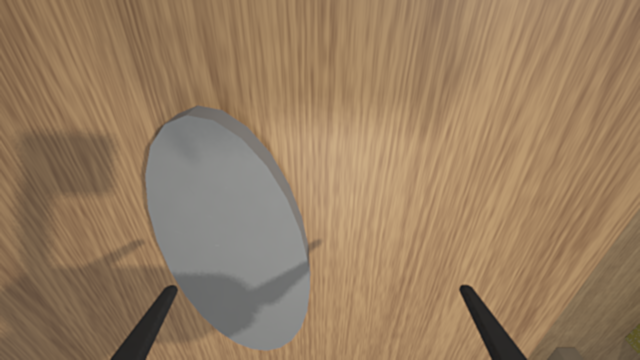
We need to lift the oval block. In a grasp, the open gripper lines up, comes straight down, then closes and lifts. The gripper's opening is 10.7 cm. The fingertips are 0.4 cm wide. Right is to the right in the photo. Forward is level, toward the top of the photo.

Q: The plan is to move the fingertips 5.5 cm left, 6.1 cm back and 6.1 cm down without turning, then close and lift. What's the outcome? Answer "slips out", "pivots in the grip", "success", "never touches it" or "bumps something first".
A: success

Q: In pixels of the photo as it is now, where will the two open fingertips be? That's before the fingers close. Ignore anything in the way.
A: [156, 269] and [316, 269]

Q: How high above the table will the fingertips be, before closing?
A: 0.8 cm

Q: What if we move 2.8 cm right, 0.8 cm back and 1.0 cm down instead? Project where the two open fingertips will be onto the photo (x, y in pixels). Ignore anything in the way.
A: [258, 280] and [509, 279]

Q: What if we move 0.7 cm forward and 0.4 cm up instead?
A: [168, 284] and [468, 283]

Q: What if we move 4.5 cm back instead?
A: [203, 351] and [434, 351]

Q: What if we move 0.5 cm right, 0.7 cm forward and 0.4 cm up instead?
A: [183, 284] and [483, 284]
